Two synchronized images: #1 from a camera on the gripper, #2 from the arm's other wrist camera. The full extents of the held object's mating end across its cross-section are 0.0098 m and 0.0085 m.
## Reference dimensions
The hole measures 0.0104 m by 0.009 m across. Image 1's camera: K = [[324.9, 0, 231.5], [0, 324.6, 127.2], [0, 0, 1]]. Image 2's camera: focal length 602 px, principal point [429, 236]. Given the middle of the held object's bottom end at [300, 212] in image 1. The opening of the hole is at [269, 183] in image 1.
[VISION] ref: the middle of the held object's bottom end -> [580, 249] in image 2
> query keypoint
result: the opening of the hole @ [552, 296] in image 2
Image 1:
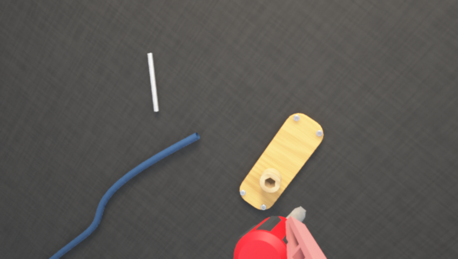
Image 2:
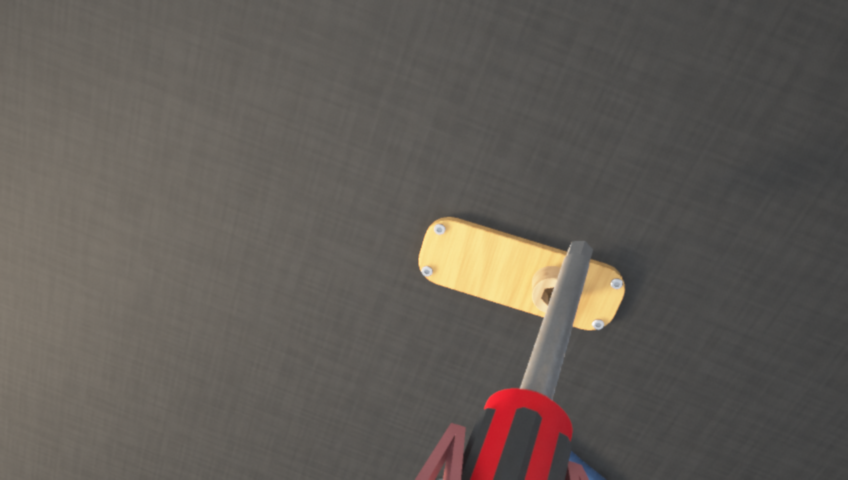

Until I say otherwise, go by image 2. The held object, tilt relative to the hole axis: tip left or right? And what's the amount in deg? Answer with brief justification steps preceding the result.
Tip at [580, 249]
50 mm back along its center line: [554, 333]
If it were straight, that would be at [593, 313]
The difference has a component of 40.7 px left
At about 3.17 px/mm, that's 40.7 / 3.17 = 12.8 mm
Its rear end leans asin(12.8 / 50) = 15° that way, so its tip points right
Answer: 15° right
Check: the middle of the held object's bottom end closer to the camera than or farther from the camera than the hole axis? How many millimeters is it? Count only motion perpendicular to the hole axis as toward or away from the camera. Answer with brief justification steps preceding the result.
Image 2: tip at [580, 249], hole at [552, 296]
Image 1: tip at [300, 212], hole at [269, 183]
Let g be the gap along the axis, d the offset away from image 2's camera, and s the offset to the right in image 2
s ≈ 13.7 mm
In image 2 it looks -17.8 mm out along the axis: 0.48 g + 0.88 d - 0.05 s = -17.8
In image 1 it looks 29.0 mm across the axis (right is positive): -0.99 d + 0.14 s = 29.0
Solving: g = 14.5 mm, d = -27.4 mm
Answer: 27.4 mm closer
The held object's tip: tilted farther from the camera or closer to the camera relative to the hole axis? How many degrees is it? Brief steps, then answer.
Tip at [580, 249]
50 mm back along its center line: [554, 333]
If it were straight, that would be at [593, 313]
The difference has a component of 20.5 px farther from the camera
At about 2.69 px/mm, that's 20.5 / 2.69 = 7.6 mm
Its rear end leans asin(7.6 / 50) = 9° that way, so its tip points closer to the camera
Answer: 9° closer
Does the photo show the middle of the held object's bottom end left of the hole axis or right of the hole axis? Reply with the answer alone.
right
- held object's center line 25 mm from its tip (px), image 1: [295, 218]
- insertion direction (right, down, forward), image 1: [0.22, -0.20, 0.95]
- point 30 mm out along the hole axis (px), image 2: [555, 333]
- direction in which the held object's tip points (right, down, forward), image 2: [0.36, -0.54, 0.76]
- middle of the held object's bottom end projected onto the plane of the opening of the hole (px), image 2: [577, 235]
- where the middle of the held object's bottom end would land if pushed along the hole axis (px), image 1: [300, 204]
